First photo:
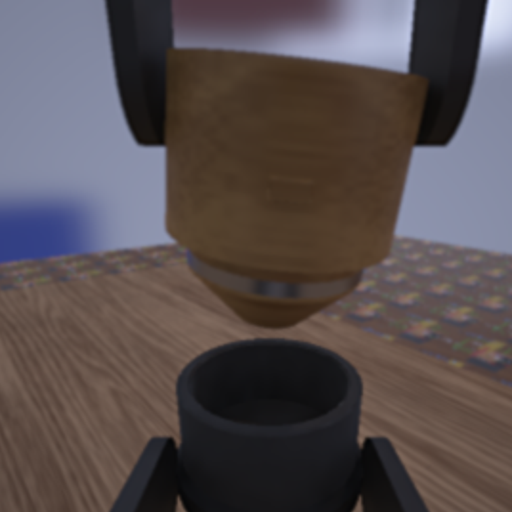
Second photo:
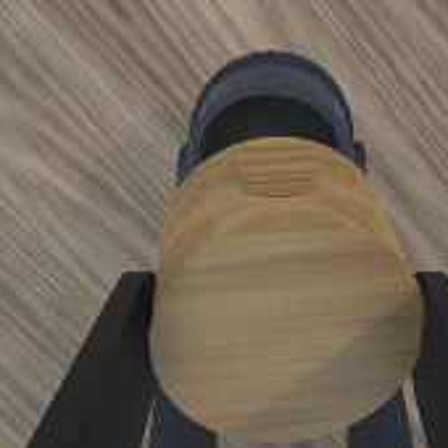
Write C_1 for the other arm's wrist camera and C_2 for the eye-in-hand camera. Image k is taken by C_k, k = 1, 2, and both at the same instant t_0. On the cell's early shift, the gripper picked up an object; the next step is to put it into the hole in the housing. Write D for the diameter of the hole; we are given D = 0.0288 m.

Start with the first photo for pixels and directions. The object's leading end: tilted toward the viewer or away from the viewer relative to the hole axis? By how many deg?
Away, 4°

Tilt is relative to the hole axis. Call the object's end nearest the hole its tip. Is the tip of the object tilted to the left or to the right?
The tip is tilted to the left.

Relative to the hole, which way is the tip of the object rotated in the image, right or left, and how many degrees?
Left, 6 degrees
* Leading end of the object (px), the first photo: (269, 313)
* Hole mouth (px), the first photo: (269, 376)
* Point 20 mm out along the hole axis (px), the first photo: (269, 271)
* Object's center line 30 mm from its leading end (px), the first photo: (291, 123)
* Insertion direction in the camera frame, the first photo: [0.00, 0.92, 0.39]
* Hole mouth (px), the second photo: (269, 164)
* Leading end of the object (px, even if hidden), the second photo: (267, 193)
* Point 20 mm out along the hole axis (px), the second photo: (266, 211)
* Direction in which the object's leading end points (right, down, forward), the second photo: [-0.11, -0.36, 0.93]
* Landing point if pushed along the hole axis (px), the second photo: (269, 165)
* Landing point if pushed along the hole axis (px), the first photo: (269, 376)

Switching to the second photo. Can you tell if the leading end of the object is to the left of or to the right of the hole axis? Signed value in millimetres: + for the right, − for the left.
0.0

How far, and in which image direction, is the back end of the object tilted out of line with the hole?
6° to the right

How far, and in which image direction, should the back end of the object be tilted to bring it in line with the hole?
6° to the left
